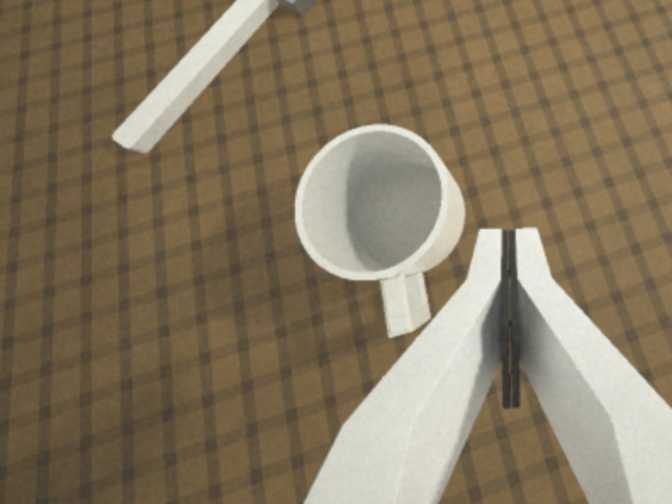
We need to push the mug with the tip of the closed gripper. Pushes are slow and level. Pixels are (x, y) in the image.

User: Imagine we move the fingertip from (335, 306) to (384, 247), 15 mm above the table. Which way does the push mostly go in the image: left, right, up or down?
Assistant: up

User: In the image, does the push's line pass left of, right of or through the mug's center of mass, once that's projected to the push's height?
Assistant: Through it

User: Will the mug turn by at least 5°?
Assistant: No.
